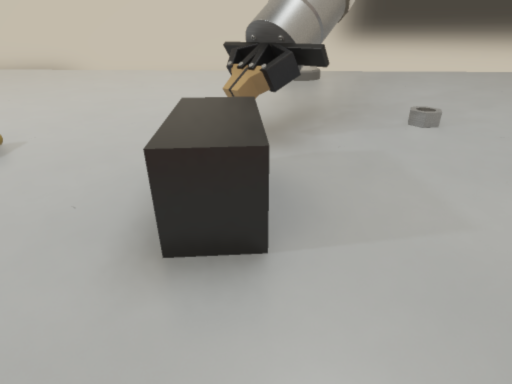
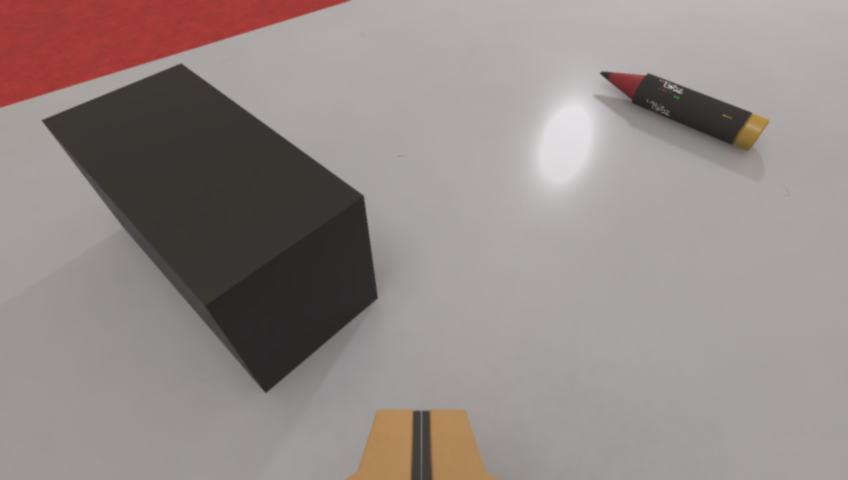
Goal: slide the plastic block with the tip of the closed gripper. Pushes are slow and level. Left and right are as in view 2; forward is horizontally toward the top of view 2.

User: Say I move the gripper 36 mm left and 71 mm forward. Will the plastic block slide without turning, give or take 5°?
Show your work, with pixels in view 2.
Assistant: The push goes from (421, 450) to (311, 218).
In view 2, it goes mostly up.
The center of mass is at (219, 214). Projected to the push's height, it's at (204, 183).
The push's line passes right of the center of mass.
Pushing up, right of the center of mass, turns it counterclockwise.
Answer: No.

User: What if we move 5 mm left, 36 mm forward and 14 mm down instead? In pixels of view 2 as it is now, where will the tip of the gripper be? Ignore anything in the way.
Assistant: (405, 336)

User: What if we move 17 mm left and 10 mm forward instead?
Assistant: (350, 404)

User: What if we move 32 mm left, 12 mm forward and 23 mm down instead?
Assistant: (307, 428)
